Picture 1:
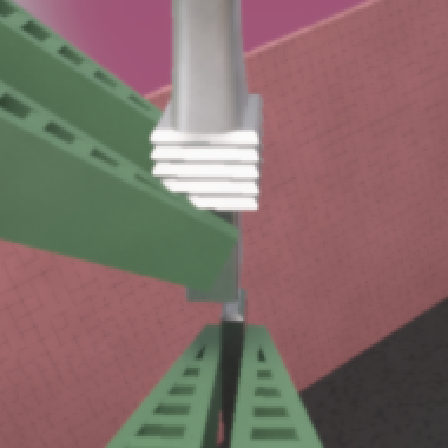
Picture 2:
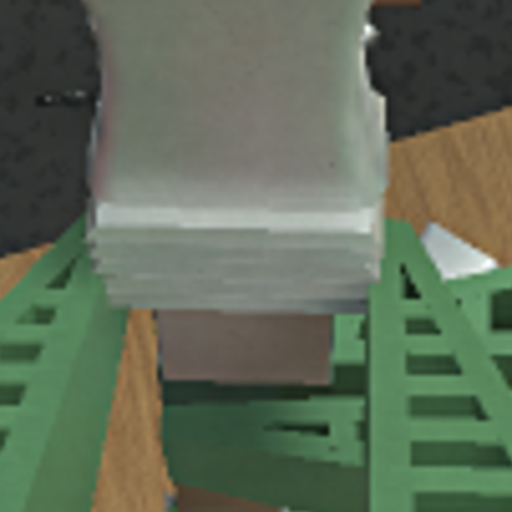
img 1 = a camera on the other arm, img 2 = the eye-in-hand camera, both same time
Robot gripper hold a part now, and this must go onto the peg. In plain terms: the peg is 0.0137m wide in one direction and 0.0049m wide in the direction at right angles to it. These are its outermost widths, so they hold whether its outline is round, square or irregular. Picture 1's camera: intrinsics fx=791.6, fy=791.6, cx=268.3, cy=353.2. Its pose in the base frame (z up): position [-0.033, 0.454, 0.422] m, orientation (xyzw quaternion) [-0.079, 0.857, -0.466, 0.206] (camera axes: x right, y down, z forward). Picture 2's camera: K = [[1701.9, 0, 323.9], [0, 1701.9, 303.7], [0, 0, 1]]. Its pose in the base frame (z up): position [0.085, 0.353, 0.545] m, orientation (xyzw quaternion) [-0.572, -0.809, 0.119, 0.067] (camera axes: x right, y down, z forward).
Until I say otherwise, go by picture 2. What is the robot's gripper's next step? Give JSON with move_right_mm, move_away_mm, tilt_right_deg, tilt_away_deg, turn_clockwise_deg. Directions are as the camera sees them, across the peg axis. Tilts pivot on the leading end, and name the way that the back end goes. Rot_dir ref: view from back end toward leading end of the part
{"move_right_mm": -3.9, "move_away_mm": 3.9, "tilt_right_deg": 0, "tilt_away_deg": 0, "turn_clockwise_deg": 0}

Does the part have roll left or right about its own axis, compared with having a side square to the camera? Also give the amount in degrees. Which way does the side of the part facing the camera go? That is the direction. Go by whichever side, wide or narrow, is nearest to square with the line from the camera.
6 degrees left
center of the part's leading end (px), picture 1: [215, 281]
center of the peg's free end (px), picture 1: [233, 299]
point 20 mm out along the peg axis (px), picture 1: [232, 211]
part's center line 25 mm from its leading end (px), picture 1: [212, 162]
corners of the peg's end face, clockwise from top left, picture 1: [229, 287], [240, 287], [237, 312], [226, 312]
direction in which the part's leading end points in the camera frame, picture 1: [-0.01, 0.85, 0.53]
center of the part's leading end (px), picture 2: [249, 344]
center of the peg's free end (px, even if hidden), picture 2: [215, 347]
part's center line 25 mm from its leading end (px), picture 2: [241, 215]
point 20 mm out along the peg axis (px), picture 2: [206, 250]
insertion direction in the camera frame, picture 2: [-0.01, 0.54, 0.84]
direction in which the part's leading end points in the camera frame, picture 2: [-0.01, 0.54, 0.84]
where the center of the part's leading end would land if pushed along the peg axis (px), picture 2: [250, 373]
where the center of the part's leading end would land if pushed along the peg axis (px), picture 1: [216, 308]

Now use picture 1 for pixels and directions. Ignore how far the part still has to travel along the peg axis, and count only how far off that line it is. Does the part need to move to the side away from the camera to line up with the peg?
Yes

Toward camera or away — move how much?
4.0 mm away from the camera.
